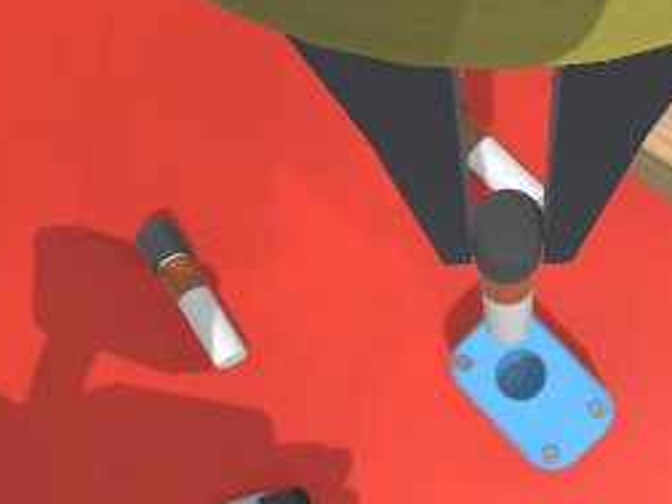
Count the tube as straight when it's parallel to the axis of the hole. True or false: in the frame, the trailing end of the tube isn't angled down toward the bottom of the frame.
True
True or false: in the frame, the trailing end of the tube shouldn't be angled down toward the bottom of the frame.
False
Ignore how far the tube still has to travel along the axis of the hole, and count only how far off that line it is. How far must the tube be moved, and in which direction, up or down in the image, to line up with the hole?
9.2 mm down
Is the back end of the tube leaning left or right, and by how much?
Right, 6.6°
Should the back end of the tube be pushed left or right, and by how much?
Left, 6.6°
